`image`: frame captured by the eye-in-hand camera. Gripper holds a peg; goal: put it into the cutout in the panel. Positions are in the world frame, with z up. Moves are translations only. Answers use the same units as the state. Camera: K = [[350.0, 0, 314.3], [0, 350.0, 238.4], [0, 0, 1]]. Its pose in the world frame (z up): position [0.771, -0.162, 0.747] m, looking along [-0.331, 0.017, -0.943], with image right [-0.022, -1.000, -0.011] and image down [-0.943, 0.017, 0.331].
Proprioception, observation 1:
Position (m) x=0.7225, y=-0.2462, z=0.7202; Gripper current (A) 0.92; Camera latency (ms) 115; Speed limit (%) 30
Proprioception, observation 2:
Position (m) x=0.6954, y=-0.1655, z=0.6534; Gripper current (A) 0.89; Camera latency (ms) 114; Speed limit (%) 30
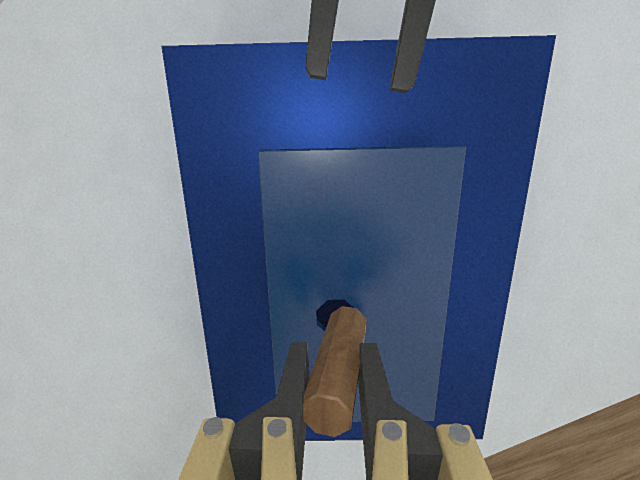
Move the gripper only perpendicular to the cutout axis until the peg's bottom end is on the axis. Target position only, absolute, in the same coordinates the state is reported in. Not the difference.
x=0.6954, y=-0.1610, z=0.6534
